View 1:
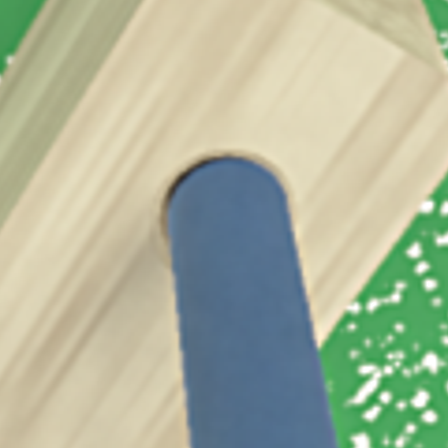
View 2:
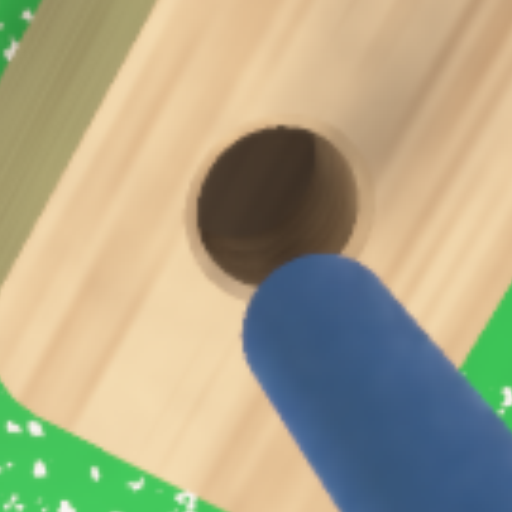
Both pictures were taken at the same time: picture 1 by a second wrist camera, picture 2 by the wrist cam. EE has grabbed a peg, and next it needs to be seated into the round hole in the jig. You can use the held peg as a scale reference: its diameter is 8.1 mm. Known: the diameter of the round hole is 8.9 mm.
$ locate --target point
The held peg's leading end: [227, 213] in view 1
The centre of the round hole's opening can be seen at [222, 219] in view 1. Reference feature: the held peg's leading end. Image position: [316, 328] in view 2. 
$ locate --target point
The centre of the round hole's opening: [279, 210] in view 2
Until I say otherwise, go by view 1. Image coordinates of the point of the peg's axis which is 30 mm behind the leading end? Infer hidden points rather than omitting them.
[255, 400]
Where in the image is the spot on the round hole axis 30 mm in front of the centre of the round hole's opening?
[247, 394]
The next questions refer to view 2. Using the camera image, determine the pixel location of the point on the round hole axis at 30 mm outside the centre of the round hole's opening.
[379, 333]
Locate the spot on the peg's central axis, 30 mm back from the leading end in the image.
[427, 478]
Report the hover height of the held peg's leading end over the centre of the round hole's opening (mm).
10.1 mm
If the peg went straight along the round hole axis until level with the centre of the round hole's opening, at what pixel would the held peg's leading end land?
[286, 287]
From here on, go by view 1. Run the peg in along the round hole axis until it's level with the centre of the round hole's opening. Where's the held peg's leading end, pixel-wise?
[219, 162]
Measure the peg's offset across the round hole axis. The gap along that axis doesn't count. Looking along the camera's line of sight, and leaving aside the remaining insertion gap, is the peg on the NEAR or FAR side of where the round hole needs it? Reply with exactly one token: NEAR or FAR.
NEAR
